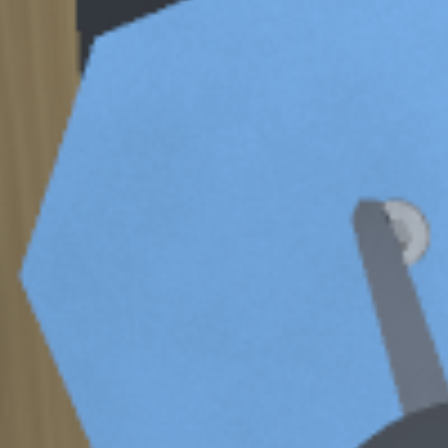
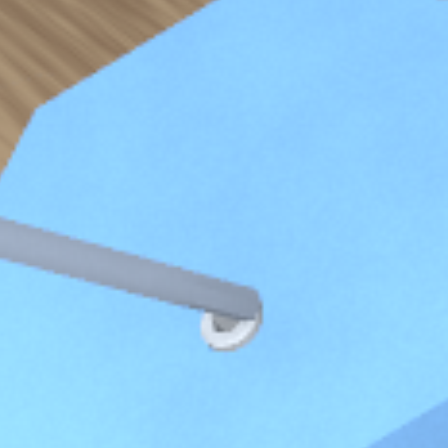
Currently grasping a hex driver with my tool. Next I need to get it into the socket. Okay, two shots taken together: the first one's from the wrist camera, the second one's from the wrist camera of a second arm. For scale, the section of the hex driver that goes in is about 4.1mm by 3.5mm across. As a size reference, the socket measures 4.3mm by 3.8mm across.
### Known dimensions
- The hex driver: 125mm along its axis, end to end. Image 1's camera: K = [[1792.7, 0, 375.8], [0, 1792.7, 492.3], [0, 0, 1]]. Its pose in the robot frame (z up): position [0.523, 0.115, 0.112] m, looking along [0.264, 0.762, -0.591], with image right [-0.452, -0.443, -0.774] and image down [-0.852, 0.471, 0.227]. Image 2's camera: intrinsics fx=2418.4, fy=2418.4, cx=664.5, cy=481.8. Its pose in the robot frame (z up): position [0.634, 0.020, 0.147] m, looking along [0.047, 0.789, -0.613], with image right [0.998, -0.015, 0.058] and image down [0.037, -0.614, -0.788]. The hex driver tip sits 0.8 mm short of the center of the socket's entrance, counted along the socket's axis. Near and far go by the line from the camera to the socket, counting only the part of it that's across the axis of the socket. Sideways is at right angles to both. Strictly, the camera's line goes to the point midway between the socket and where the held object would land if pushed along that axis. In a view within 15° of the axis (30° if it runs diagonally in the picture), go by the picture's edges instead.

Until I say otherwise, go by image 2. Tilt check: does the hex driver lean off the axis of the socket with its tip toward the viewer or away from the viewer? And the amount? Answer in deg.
Away, 2.8 degrees

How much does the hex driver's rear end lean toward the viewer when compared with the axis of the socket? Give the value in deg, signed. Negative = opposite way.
2.8

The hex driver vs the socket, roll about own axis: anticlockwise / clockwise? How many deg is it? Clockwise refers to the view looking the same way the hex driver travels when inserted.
Hard to tell from this view: somewhere between 21.0 degrees clockwise and 8.0 degrees anticlockwise. I'd look again from closer, or from another side.

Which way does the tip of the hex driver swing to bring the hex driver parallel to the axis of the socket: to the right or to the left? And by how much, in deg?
Left, 24.5 degrees

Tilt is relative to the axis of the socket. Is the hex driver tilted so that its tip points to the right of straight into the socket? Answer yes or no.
yes

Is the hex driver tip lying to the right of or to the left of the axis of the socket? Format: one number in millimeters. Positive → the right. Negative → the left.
2.9

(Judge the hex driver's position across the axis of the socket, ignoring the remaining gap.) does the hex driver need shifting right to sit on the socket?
no
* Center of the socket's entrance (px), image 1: [393, 236]
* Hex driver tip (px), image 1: [369, 215]
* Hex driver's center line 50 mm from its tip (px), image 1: [416, 369]
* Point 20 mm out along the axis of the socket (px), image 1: [326, 280]
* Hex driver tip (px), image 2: [251, 305]
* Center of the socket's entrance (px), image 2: [227, 317]
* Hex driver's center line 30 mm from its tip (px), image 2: [43, 249]
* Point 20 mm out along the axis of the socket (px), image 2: [140, 218]
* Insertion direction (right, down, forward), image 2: [0.32, 0.47, 0.82]
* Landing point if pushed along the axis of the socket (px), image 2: [254, 309]
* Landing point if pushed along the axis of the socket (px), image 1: [372, 213]

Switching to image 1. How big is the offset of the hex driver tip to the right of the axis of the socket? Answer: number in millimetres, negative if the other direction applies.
-2.5

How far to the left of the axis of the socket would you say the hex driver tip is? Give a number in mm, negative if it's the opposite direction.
2.5

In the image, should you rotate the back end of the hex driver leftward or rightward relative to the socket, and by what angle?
Leftward, 24.6°

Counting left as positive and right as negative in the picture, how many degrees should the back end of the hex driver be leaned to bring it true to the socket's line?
24.6°
